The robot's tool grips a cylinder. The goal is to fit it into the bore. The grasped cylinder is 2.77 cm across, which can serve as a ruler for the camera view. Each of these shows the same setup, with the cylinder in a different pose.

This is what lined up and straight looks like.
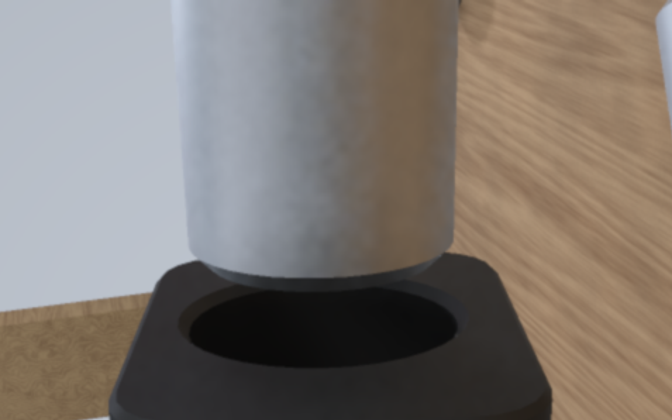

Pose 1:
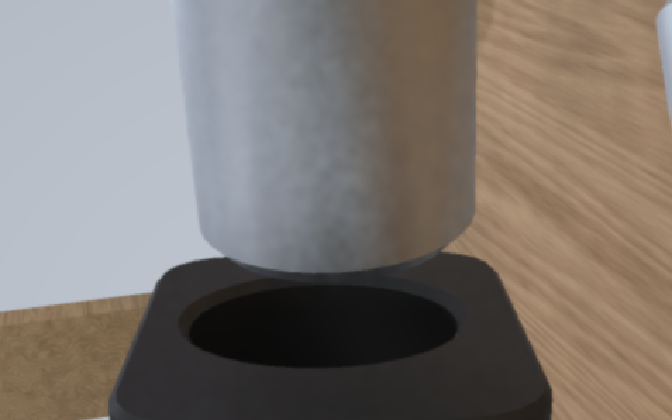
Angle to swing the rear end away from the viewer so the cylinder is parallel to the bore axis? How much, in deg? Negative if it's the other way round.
+9

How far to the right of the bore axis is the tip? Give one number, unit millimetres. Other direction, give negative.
+1.7

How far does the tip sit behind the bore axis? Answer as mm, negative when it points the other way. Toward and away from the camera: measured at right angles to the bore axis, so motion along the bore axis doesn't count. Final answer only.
-3.4

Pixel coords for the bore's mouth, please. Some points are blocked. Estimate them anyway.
(322, 315)

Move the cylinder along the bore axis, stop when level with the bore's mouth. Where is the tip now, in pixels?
(339, 325)

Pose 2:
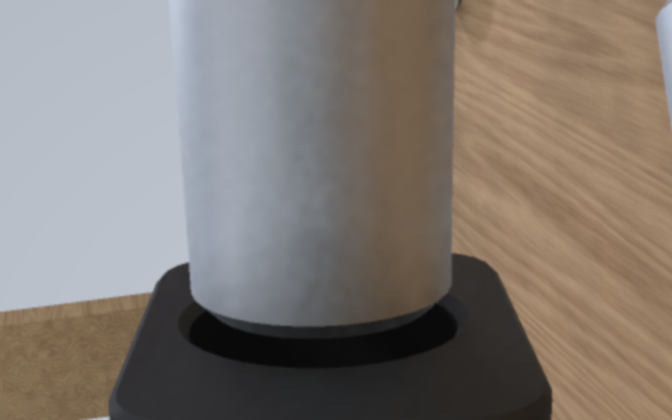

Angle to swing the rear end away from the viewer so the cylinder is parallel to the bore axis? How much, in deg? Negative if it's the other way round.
0

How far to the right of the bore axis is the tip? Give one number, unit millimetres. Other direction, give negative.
-0.1

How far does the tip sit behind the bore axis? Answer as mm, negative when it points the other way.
+0.6

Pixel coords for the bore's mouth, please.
(322, 315)

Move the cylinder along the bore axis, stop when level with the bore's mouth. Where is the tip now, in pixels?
(322, 313)

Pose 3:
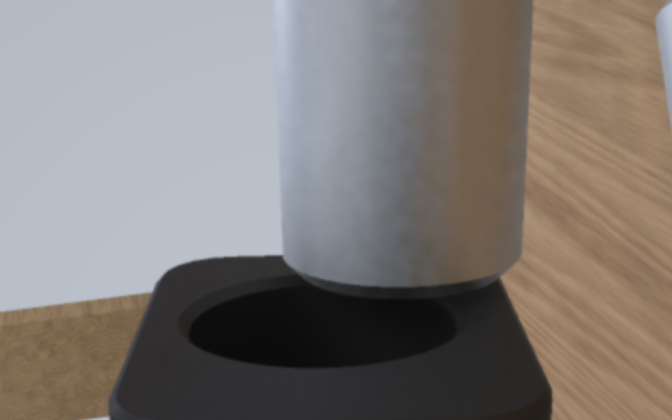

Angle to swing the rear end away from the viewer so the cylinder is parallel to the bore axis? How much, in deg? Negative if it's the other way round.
0

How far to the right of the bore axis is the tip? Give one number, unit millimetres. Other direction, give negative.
+8.8

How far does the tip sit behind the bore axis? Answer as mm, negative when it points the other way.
+13.3

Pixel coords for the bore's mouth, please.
(322, 315)

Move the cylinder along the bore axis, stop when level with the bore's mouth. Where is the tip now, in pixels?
(401, 277)

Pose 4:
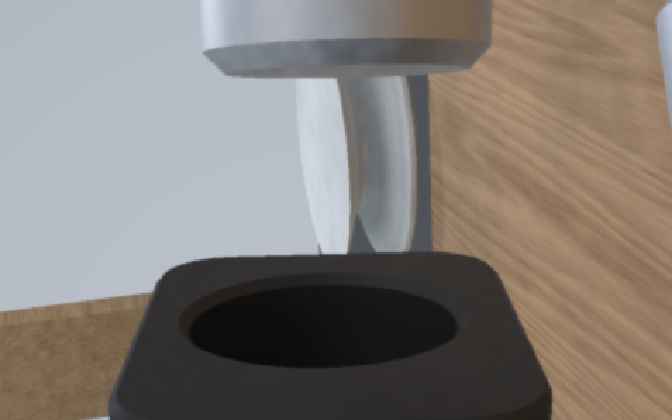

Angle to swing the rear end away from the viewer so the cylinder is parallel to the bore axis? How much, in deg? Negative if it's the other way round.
-11

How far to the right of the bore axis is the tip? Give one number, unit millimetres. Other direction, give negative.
+2.9

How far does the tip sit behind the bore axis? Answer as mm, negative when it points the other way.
-2.7

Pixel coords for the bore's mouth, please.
(322, 315)

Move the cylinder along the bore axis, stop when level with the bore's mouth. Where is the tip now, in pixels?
(350, 323)

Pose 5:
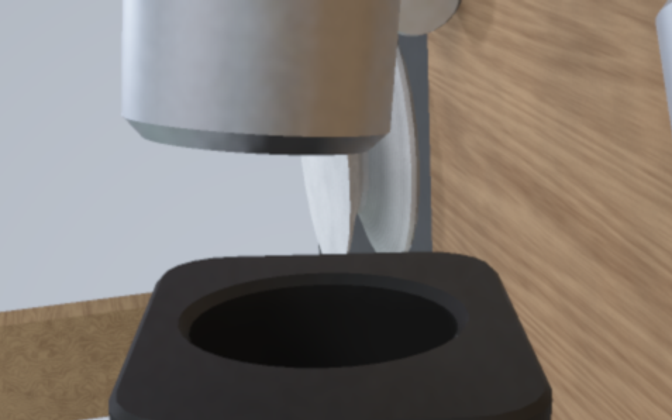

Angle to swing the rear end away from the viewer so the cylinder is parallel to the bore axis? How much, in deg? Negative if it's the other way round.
-5

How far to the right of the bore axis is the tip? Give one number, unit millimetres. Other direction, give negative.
-6.4

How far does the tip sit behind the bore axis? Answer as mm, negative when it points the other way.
+3.6

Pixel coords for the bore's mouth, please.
(322, 315)

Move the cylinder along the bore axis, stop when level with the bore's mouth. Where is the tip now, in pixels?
(263, 306)

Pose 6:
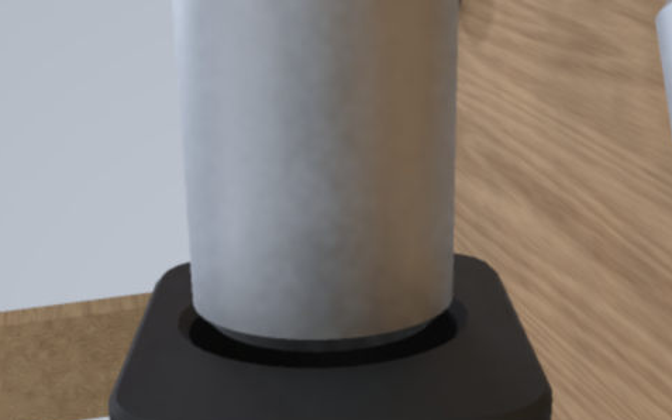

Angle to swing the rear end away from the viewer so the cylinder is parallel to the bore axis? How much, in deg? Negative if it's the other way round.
0

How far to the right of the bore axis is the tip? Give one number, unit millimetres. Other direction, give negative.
0.0

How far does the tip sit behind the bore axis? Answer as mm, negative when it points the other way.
+0.4

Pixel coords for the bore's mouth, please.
(322, 315)

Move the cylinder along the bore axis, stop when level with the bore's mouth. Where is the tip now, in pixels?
(323, 314)

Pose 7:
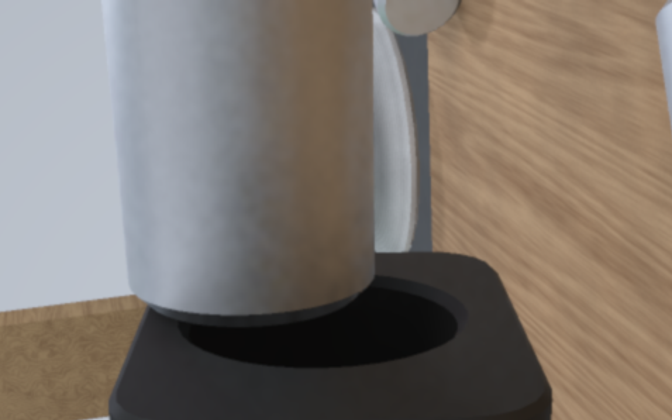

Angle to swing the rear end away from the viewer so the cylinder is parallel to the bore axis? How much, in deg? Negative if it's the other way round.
0

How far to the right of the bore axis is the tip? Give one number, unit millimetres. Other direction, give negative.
-7.6

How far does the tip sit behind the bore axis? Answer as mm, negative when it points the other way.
+8.2

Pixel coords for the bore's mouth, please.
(322, 315)

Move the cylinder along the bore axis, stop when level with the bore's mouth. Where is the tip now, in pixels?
(253, 294)
